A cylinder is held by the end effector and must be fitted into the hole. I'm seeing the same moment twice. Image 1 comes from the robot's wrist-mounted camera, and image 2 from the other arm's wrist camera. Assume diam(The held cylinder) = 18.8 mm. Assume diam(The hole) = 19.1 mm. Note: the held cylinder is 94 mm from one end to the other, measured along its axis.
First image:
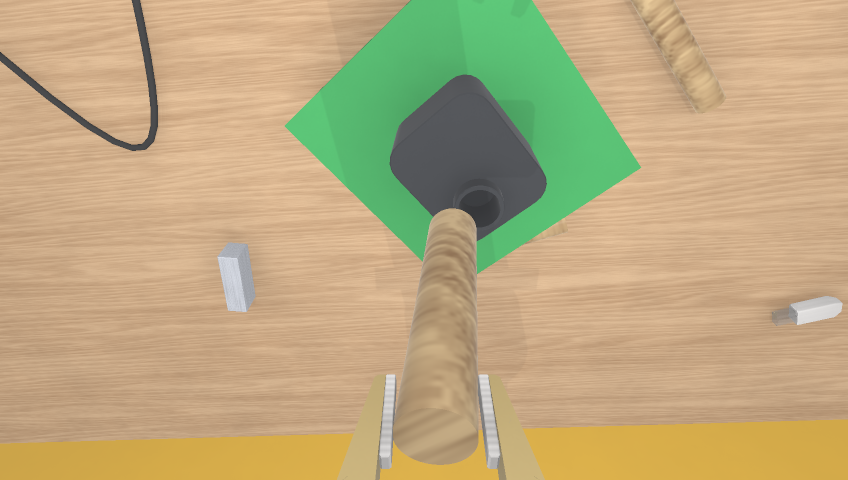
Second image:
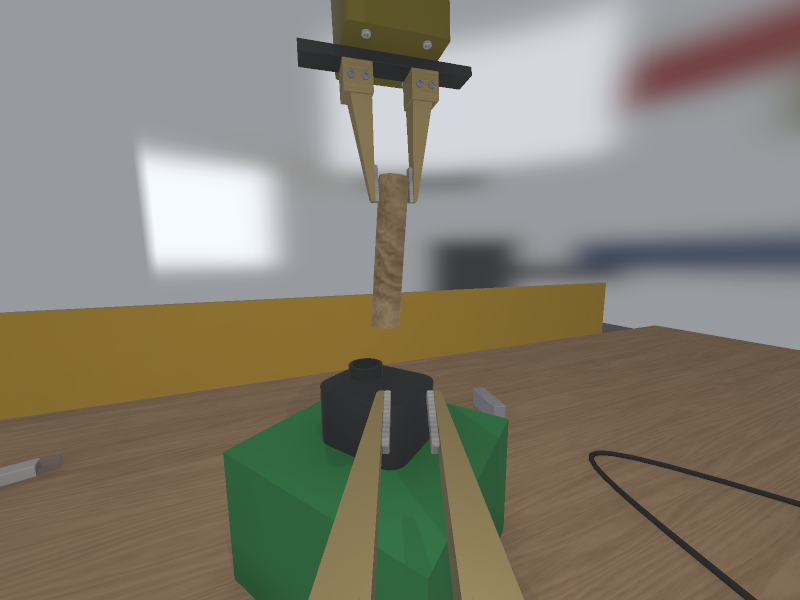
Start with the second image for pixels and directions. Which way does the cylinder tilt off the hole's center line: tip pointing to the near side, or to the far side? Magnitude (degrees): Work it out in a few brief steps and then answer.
If it were straight, the cylinder would be seen about 78° from end-on
It's seen about 77° from end-on
Its back end leans 78 - 77 = 1° to the near side, so its tip points to the far side
=> Far side, 1°

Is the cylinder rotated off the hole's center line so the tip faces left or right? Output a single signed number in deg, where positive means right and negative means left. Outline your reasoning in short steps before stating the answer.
Tip at [385, 325]
50 mm back along its center line: [389, 249]
If it were straight, that would be at [384, 249]
The difference has a component of 5.3 px right
At about 1.55 px/mm, that's 5.3 / 1.55 = 3.4 mm
Its back end leans asin(3.4 / 50) = 4° that way, so its tip points left
=> -4
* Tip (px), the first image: [452, 229]
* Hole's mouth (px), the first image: [479, 209]
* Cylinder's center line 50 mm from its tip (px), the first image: [445, 308]
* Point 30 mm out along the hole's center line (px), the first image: [485, 244]
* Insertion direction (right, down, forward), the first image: [0.03, -0.52, 0.85]
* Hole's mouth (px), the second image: [365, 363]
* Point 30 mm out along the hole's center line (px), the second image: [364, 320]
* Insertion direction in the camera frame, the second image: [0.01, 0.99, 0.13]
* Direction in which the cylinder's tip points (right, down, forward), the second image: [-0.06, 0.99, 0.14]
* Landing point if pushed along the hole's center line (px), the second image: [385, 363]
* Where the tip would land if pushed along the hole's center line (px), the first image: [451, 200]

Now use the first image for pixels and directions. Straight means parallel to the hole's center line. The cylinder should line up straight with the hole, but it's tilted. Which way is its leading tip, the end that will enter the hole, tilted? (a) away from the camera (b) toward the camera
a

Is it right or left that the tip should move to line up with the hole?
Right

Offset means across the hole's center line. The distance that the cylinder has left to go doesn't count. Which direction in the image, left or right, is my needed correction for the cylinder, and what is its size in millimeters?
Right, 12.1 mm
